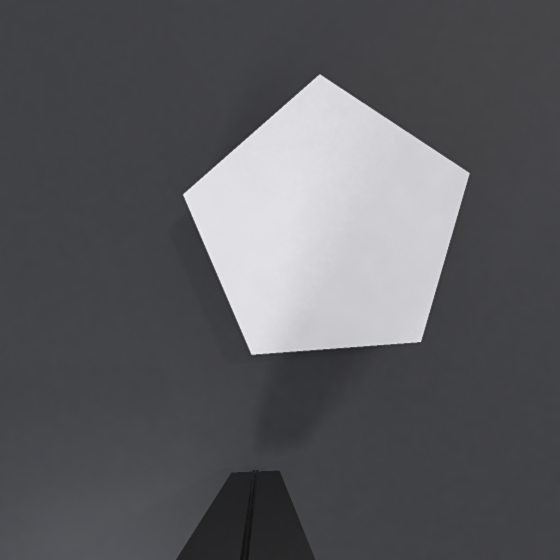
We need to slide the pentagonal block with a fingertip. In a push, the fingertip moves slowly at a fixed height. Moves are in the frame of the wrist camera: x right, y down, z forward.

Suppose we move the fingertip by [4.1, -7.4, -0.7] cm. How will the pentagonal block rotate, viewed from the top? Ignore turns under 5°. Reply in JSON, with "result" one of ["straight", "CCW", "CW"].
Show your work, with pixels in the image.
The push goes from [256, 485] to [390, 255].
In the image, it goes mostly up.
The center of mass is at [324, 232].
The push's line passes right of the center of mass.
Pushing up, right of the center of mass, turns it counterclockwise.
Answer: {"result": "CCW"}
